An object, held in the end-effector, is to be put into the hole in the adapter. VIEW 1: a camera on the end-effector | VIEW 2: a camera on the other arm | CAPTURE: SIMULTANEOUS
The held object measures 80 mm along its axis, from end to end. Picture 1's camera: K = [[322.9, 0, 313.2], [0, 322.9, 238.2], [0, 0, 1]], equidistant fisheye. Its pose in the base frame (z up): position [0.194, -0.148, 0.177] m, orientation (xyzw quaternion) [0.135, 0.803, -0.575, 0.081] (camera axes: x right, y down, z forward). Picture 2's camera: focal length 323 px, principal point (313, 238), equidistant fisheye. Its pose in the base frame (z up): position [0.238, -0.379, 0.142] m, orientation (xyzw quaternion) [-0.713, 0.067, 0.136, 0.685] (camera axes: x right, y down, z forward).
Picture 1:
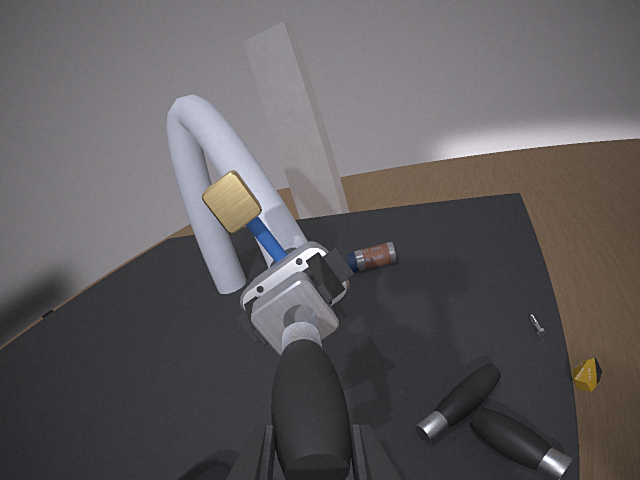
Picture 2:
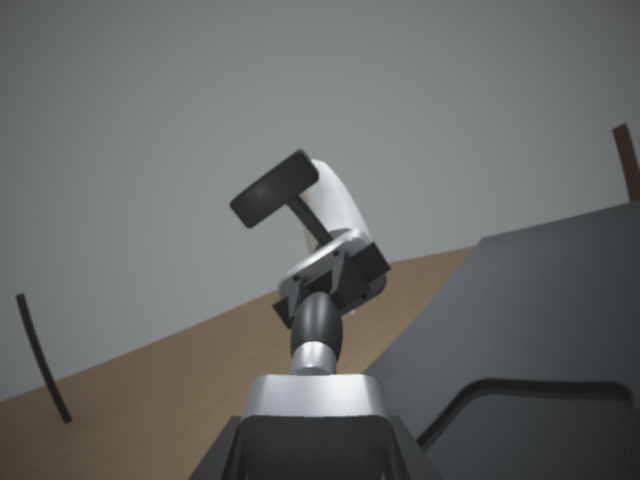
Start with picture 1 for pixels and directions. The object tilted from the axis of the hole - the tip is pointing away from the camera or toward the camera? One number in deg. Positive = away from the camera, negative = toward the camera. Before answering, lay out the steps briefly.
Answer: If it were straight, the object would be seen about 27° from end-on
It's seen about 29° from end-on
Its back end leans 29 - 27 = 2° away from the camera, so its tip points toward the camera
=> -2
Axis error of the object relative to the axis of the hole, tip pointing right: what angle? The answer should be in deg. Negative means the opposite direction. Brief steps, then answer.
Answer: Tip at (300, 337)
50 mm back along its center line: (308, 405)
If it were straight, that would be at (315, 401)
The difference has a component of 7.2 px left
At about 2.98 px/mm, that's 7.2 / 2.98 = 2.4 mm
Its back end leans asin(2.4 / 50) = 3° that way, so its tip points right
=> 3
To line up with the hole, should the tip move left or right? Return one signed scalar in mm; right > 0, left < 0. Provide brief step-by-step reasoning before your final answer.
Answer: Tip at (300, 337), hole at (300, 320)
Gap along the axis ≈ 18.7 mm
Pushed straight in, it lands at (297, 322)
Its miss has a component of 3.4 px left
Scale that way ≈ 1.9 px/mm
Offset = 3.4 / 1.9 = 1.8 mm
=> 1.8
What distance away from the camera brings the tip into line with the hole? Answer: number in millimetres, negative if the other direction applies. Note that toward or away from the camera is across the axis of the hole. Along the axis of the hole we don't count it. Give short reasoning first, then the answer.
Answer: Picture 1: tip at (300, 337), hole at (300, 320)
Picture 2: tip at (311, 385), hole at (305, 419)
Let g be the gap along the axis, d the offset away from picture 1's camera, and s the offset to the right in picture 1
s ≈ -1.8 mm
In picture 1 it looks 8.1 mm out along the axis: 0.41 g + 0.91 d + 0.01 s = 8.1
In picture 2 it looks 12.7 mm out along the axis: 0.67 g - 0.66 d - 0.33 s = 12.7
Solving: g = 18.6 mm, d = 0.5 mm
=> -0.5
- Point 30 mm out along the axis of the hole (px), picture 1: (306, 347)
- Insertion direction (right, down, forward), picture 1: [-0.13, -0.15, 0.98]
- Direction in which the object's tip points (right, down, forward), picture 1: [-0.09, -0.19, 0.98]
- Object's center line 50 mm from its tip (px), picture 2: (317, 327)
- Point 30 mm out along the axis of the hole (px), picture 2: (307, 369)
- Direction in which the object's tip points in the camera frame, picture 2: [-0.05, 0.17, -0.98]
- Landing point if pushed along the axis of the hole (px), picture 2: (311, 419)
